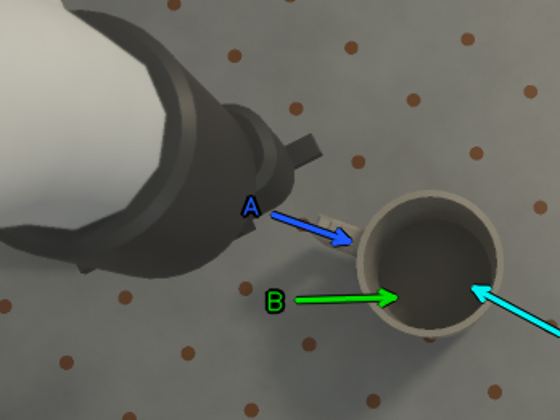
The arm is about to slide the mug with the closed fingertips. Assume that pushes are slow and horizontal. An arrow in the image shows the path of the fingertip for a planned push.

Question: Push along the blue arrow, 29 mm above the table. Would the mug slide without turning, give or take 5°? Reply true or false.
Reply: true
